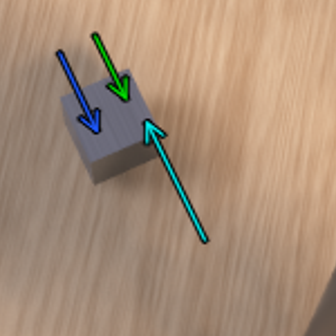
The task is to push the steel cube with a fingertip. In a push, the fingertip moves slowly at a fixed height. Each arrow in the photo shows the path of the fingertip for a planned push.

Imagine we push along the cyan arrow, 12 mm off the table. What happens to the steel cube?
It slides, and turns counterclockwise by about 45° (seen from above).
